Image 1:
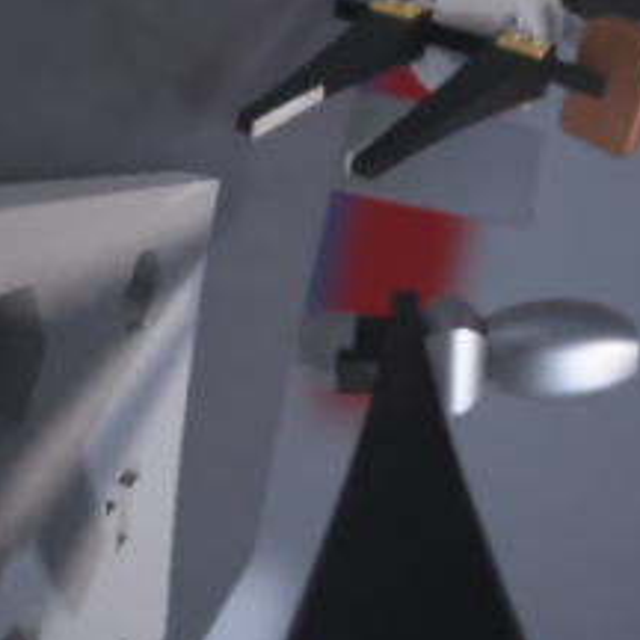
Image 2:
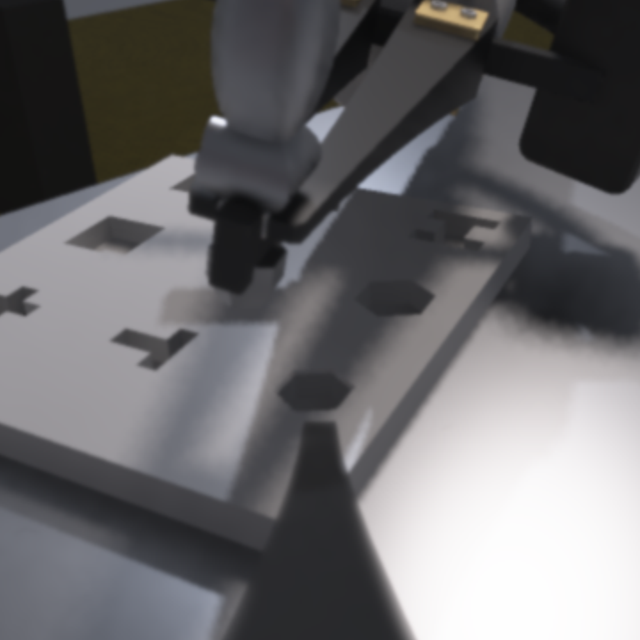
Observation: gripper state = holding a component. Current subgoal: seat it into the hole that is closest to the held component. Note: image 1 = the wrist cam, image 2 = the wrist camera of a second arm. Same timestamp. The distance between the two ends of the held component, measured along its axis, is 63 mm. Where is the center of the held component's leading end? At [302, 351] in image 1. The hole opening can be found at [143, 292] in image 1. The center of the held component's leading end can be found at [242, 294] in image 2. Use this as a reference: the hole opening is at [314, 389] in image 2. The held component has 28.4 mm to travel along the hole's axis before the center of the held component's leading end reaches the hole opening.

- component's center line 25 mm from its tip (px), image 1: [433, 352]
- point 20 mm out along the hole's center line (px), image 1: [251, 318]
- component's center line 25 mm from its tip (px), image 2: [257, 177]
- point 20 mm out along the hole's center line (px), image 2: [311, 310]
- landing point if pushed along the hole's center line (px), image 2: [252, 412]
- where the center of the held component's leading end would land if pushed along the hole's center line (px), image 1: [162, 318]
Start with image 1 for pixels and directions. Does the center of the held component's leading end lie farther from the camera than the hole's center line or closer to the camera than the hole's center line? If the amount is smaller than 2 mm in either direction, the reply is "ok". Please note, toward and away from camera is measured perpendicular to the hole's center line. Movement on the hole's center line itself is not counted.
farther
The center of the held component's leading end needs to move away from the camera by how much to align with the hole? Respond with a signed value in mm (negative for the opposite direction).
-15
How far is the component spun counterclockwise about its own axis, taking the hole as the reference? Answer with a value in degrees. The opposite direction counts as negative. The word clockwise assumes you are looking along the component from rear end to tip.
9
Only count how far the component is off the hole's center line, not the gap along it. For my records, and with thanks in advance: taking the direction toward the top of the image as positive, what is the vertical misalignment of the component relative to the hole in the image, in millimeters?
-4 mm
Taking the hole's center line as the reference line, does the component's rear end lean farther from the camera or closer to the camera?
closer
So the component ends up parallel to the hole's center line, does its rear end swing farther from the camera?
yes
